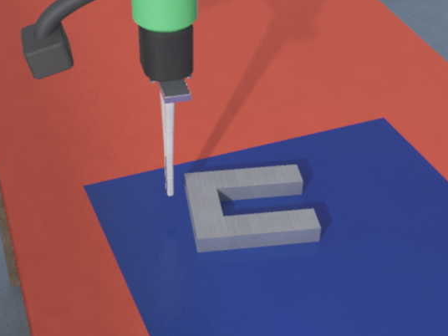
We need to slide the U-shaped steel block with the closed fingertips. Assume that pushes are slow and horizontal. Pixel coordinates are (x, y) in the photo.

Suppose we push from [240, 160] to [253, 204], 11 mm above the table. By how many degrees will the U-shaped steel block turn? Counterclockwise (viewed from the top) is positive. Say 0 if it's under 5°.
-12
